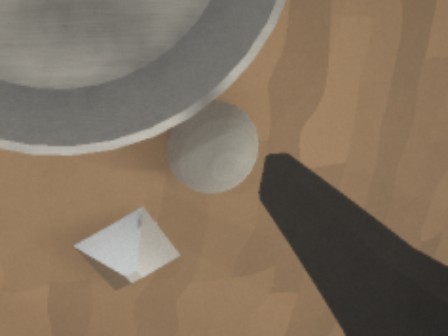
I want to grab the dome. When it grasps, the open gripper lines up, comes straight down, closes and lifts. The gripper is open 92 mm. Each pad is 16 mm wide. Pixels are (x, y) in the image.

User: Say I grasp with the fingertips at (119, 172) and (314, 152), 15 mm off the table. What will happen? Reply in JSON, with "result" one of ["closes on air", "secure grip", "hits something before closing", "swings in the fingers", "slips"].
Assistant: {"result": "slips"}
